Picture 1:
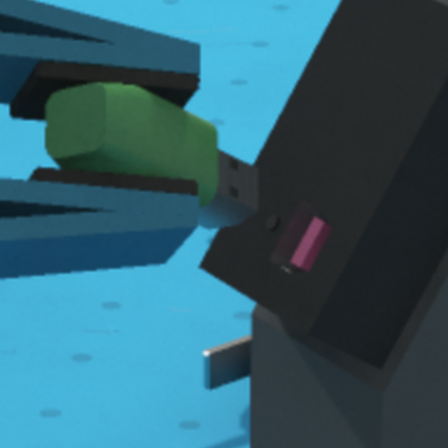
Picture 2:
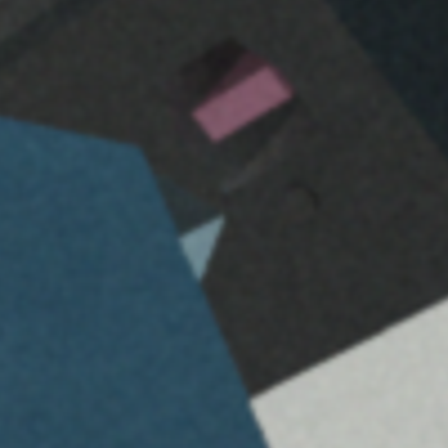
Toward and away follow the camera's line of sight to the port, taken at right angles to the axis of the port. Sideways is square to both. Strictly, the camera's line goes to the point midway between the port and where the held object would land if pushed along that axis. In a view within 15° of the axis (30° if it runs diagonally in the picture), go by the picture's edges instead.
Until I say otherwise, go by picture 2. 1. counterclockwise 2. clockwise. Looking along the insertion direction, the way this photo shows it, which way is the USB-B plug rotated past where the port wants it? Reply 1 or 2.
1
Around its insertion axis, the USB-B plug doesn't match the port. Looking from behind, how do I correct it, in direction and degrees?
Clockwise by 33.2°
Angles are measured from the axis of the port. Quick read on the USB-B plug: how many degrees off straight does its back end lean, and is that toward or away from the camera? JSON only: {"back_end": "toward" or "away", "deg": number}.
{"back_end": "toward", "deg": 4.5}
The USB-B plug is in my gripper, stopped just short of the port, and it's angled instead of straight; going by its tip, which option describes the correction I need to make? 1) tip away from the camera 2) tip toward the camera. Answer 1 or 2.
2
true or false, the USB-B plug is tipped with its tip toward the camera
false
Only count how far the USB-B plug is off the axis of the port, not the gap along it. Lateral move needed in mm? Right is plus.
-1.3 mm
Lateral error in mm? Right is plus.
1.3 mm
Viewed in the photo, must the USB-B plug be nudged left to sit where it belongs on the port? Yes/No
Yes
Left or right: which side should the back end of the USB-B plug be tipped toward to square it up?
Right
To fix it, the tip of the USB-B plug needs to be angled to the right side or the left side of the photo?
It needs to be angled to the left side.
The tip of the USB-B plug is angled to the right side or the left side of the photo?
It is angled to the right side.
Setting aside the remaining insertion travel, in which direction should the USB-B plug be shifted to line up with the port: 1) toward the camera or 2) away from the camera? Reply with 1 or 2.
1
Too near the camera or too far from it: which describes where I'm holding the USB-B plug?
Too far from it.
